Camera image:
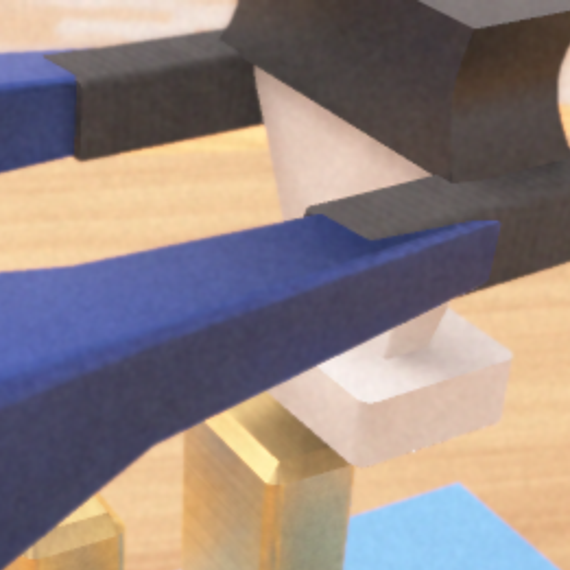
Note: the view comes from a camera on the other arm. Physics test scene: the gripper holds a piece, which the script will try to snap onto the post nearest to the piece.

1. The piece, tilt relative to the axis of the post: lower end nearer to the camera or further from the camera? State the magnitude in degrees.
0°
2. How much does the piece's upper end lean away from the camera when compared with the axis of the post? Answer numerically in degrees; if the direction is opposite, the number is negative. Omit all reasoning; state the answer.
0
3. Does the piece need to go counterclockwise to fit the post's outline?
No
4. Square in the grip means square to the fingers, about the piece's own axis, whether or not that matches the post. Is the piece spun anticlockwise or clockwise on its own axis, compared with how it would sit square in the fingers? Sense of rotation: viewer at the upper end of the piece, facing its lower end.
clockwise
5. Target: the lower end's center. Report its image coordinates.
(353, 382)
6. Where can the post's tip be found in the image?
(269, 413)
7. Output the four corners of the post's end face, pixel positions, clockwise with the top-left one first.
(200, 385), (261, 369), (341, 443), (278, 461)
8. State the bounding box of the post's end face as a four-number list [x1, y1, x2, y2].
[200, 369, 341, 461]
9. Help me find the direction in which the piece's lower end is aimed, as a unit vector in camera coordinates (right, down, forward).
[-0.04, 0.76, 0.65]
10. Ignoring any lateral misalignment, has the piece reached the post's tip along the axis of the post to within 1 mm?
no
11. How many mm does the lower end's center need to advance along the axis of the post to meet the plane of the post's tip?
5.3 mm
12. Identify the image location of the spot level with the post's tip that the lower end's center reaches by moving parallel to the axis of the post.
(349, 420)
